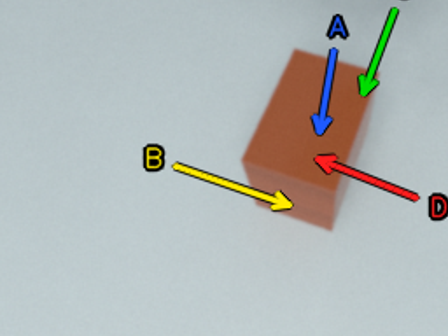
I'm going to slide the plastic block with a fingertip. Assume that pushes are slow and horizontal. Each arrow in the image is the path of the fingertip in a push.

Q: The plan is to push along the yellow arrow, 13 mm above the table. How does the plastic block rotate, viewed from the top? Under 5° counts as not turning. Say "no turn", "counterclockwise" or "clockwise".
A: counterclockwise
